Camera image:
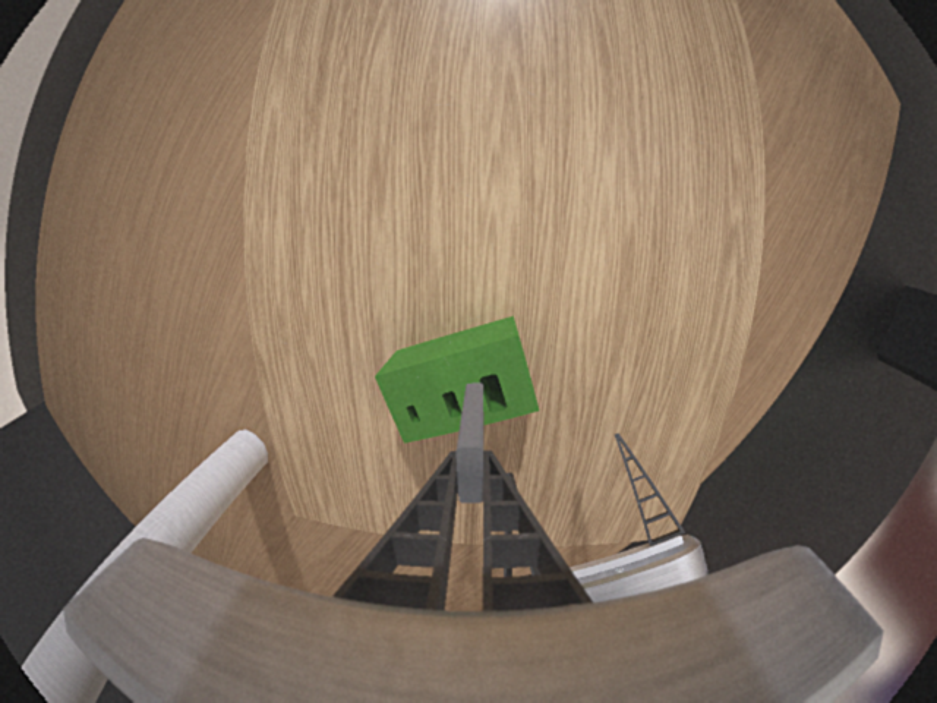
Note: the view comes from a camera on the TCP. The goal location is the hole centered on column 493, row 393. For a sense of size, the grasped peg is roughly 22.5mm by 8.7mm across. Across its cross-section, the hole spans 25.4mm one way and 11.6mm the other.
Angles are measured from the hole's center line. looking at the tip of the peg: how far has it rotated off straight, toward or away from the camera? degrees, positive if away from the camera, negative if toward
+6°
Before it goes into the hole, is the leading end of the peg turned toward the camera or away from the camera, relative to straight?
away
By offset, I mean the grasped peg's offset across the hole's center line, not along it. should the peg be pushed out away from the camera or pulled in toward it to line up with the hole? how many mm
pushed out away from the camera, 8.0 mm
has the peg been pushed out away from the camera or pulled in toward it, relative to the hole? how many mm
pulled in toward the camera, 8.0 mm
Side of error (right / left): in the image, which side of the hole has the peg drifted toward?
Left
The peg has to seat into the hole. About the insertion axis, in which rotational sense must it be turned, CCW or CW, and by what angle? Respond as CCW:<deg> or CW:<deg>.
CCW:16
